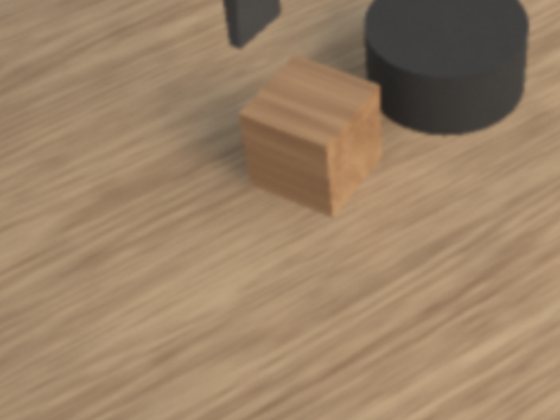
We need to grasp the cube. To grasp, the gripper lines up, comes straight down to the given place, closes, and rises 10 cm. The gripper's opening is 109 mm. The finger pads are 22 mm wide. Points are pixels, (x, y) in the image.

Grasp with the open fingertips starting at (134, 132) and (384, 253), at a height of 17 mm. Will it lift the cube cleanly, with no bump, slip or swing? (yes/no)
no
